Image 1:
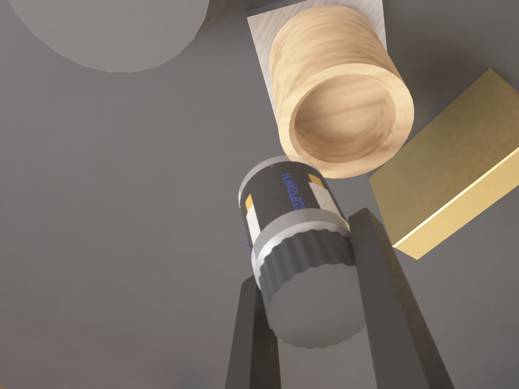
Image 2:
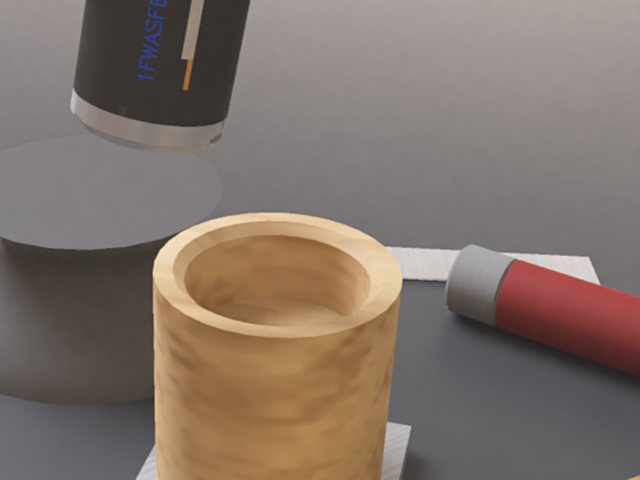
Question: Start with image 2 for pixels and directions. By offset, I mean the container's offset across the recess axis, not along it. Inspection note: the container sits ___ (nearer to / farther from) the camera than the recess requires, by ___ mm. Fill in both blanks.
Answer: Farther from, 6 mm

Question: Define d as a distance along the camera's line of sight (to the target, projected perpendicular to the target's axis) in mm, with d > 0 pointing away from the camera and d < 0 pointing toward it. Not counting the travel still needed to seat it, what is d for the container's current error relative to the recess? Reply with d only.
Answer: 6

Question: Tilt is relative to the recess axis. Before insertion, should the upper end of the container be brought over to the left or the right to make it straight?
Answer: left

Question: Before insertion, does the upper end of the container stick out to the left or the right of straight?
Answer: right

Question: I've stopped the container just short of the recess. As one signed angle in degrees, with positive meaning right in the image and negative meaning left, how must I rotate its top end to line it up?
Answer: -9.8°

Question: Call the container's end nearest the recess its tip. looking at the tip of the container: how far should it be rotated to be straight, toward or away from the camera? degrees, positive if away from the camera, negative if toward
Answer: +5.0°

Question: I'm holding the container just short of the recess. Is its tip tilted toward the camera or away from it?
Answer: Toward the camera.

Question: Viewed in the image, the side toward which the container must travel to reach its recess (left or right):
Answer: Right

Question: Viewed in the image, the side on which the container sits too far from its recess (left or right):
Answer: Left

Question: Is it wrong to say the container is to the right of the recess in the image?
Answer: Yes
